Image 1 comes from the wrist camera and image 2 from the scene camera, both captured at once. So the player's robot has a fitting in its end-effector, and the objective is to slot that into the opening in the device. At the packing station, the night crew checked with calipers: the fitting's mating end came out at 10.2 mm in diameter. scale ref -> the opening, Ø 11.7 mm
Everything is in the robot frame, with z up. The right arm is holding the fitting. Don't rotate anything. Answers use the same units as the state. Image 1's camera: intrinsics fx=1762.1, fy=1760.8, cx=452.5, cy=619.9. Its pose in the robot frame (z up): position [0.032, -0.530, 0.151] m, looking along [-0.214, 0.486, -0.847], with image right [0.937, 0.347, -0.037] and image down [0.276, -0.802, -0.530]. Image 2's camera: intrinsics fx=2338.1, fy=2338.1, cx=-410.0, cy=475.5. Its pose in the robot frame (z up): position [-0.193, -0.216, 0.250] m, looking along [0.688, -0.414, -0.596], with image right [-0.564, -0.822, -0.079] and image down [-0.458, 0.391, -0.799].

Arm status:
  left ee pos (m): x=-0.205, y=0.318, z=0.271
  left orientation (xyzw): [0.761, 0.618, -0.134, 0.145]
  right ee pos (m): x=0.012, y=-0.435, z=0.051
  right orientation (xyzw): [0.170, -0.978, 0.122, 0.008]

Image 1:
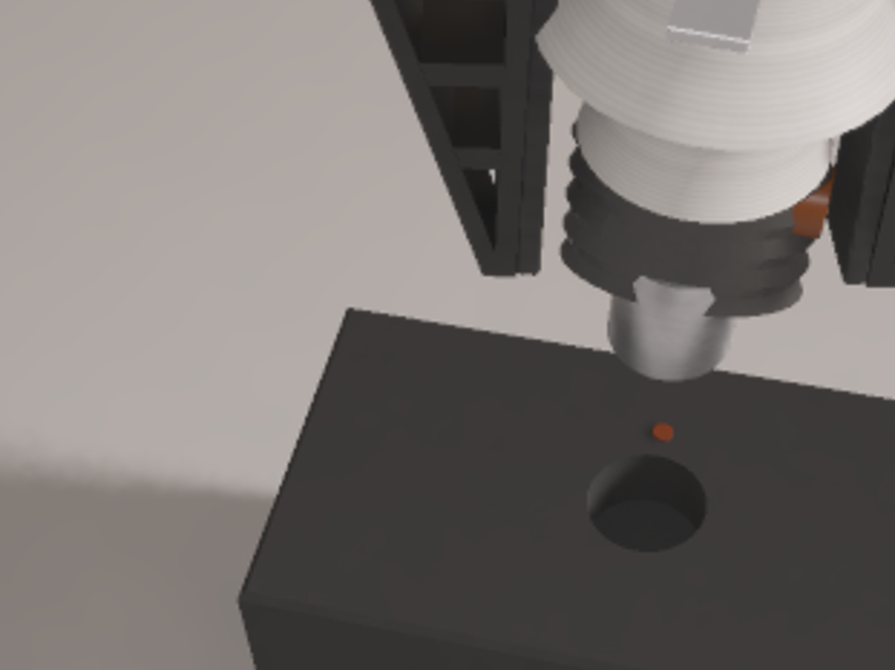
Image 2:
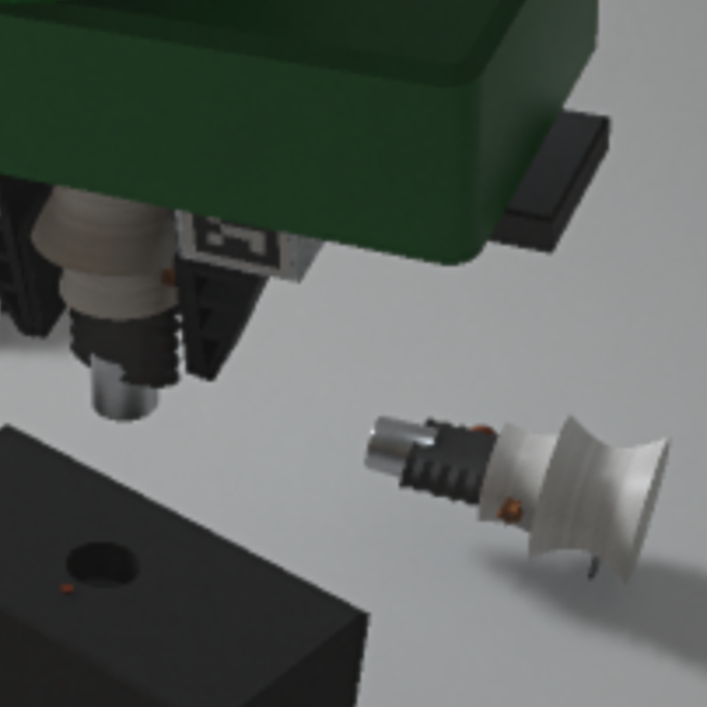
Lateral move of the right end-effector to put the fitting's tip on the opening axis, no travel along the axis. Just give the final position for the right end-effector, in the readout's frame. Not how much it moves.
x=0.011, y=-0.431, z=0.051
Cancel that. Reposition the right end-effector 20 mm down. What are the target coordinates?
x=0.012, y=-0.435, z=0.031
